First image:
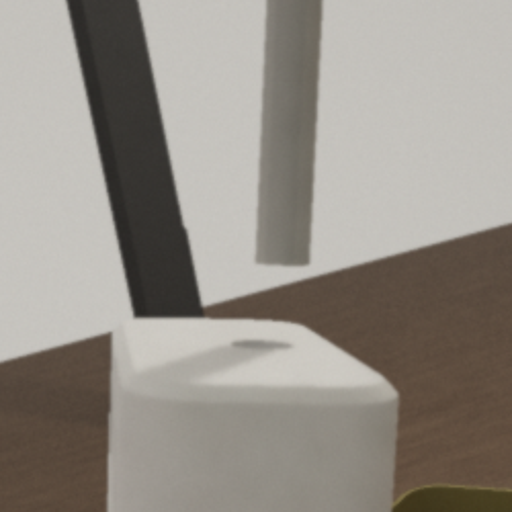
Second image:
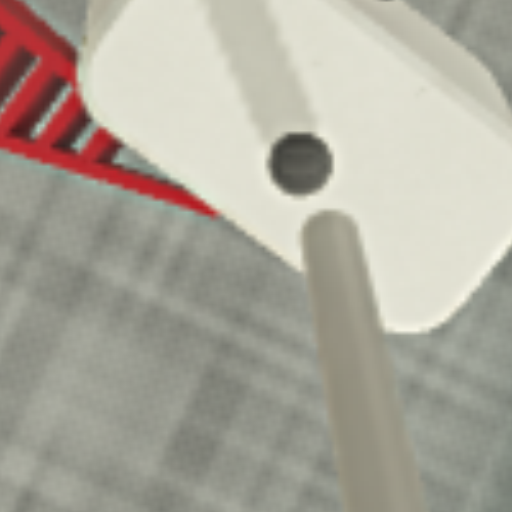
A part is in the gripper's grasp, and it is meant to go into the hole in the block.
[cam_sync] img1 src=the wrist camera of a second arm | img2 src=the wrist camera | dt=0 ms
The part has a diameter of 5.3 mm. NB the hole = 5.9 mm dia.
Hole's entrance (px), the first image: (262, 344)
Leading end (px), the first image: (282, 263)
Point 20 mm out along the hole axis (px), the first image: (271, 128)
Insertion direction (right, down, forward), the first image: [-0.03, 0.99, 0.13]
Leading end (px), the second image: (330, 238)
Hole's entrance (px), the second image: (300, 164)
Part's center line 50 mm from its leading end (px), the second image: (368, 428)
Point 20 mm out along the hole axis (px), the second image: (310, 221)
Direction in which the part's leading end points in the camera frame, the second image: [-0.03, -0.36, 0.93]
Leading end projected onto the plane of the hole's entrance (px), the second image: (325, 217)
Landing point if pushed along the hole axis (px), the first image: (278, 338)
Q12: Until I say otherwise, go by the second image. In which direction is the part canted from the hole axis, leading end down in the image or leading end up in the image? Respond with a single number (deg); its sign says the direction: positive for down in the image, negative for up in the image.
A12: 0
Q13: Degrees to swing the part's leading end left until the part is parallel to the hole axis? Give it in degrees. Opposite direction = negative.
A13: 0
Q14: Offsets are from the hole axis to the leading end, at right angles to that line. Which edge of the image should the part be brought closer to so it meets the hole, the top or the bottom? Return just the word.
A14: top
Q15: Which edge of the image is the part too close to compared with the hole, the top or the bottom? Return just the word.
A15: bottom
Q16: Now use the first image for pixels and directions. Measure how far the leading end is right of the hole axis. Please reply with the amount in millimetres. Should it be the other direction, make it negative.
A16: 1.6
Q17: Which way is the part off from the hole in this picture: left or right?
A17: right
